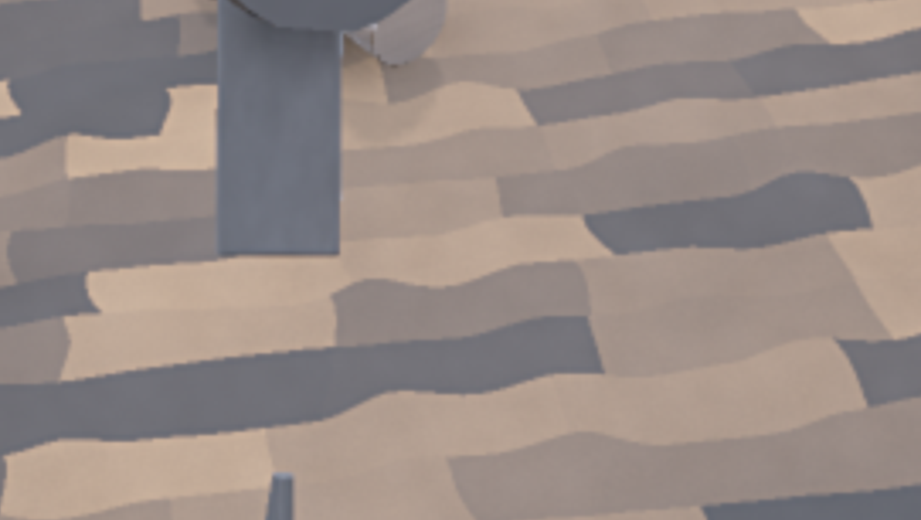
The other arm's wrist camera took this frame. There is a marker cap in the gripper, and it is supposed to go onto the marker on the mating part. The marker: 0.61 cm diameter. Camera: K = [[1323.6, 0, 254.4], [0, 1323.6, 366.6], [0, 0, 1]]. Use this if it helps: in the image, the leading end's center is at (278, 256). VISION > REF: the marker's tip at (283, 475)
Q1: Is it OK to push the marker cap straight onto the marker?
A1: No. Swing the marker cap's tail end 3.4 degrees right and 8.1 degrees toward the camera, pivoting on its leading end. Move the marker cap 2 mm right and 4 mm toward the camera. Then guide it straight on.
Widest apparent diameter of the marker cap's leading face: 124 px
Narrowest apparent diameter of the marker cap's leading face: 2 px
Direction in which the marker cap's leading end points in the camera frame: [-0.01, 1.00, 0.07]
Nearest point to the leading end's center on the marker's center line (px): (297, 264)
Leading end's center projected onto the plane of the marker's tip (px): (264, 460)
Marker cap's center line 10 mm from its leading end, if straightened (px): (286, 136)
